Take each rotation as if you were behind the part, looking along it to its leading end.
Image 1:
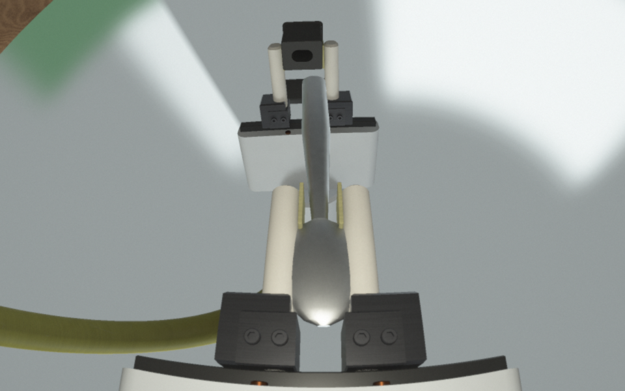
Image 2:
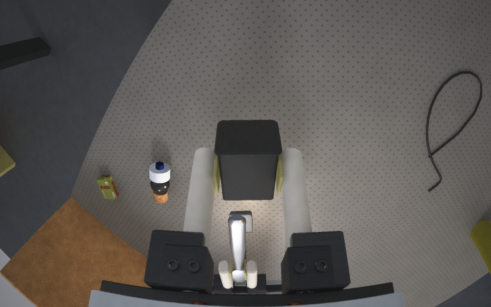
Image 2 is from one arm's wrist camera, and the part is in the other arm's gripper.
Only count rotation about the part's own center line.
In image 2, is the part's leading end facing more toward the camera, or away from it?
toward
